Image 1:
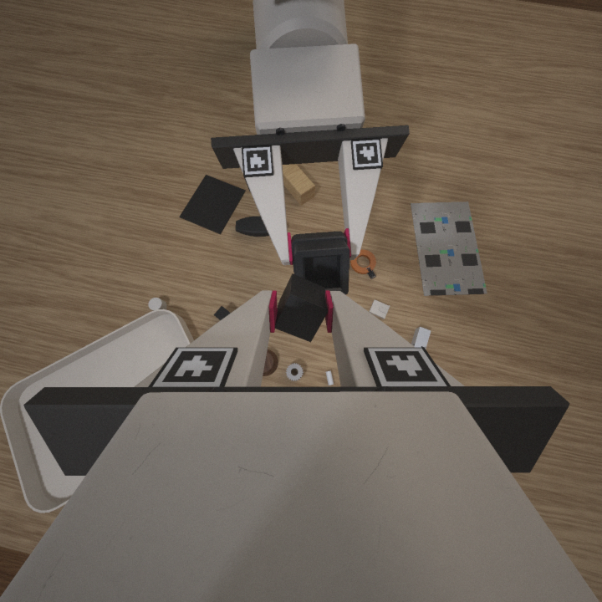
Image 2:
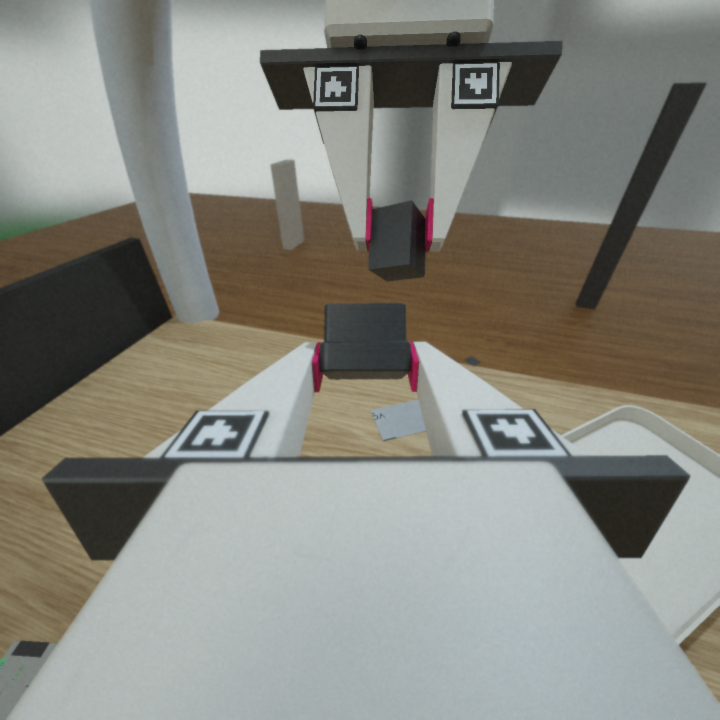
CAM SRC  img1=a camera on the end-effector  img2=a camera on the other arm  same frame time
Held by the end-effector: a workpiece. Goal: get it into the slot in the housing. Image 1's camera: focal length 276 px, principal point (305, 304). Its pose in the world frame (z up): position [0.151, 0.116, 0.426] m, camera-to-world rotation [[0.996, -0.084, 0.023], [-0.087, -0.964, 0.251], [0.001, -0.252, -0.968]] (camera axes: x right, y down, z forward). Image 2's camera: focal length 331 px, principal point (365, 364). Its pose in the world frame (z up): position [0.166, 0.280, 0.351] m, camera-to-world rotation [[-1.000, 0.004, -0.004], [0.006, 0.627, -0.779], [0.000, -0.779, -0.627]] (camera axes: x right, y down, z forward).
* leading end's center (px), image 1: (301, 295)
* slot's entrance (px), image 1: (323, 274)
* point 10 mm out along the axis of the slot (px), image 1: (325, 282)
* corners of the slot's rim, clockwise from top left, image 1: (304, 259), (340, 256), (340, 288), (306, 291)
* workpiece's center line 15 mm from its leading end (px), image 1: (301, 309)
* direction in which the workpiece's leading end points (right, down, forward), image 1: [-0.01, -0.44, 0.90]
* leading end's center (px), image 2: (397, 273)
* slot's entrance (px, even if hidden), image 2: (365, 314)
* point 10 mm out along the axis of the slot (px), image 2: (365, 289)
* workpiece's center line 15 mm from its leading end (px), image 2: (398, 236)
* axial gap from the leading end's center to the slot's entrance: 17.4 mm
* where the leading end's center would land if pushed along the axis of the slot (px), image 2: (397, 315)
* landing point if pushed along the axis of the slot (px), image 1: (299, 279)
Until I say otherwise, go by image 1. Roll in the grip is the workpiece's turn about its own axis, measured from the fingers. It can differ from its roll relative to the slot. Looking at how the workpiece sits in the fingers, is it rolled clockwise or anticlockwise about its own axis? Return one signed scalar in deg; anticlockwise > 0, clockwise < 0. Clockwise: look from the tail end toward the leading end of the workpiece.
-25
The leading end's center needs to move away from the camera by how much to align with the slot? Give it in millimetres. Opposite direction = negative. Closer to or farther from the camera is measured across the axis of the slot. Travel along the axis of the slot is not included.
-0.3
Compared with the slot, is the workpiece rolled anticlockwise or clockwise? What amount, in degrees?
28° clockwise
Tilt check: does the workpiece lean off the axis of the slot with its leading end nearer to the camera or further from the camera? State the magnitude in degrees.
6° further
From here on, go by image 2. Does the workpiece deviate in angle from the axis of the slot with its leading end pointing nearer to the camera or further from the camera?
further
